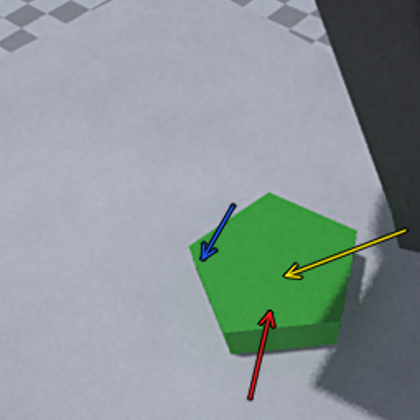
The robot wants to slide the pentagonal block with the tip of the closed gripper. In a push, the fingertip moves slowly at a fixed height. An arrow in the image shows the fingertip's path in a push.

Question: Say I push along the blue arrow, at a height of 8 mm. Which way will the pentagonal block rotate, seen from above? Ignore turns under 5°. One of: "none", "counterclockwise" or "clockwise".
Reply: counterclockwise
